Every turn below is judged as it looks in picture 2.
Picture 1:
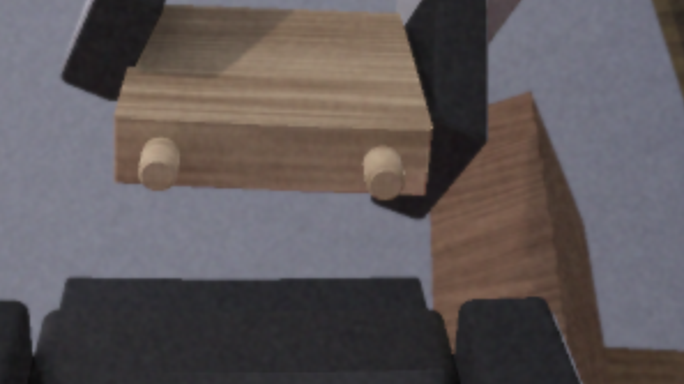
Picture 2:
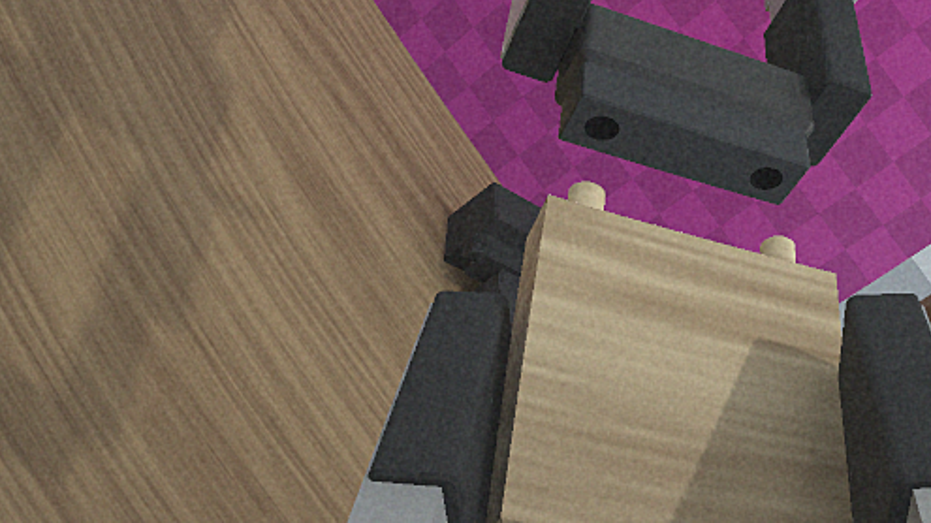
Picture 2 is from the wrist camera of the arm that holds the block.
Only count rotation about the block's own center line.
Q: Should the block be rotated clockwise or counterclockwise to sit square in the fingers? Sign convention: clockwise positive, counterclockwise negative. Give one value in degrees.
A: -22
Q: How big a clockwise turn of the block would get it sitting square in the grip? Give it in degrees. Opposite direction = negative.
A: -22
